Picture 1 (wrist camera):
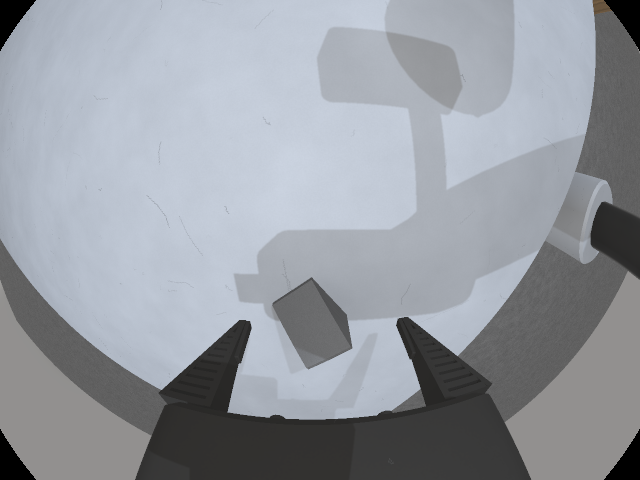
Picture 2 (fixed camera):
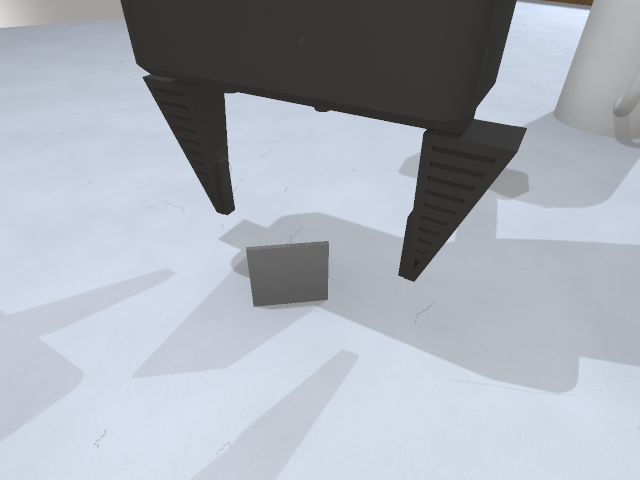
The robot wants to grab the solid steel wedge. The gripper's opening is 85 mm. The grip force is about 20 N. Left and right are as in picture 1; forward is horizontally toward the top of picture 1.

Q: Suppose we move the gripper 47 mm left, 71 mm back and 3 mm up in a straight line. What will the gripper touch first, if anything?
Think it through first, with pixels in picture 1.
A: Path of the gripper's tip: (324, 325) to (262, 390)
Height above the table: 21 mm to 24 mm
Nothing is in the way.
Answer: Nothing
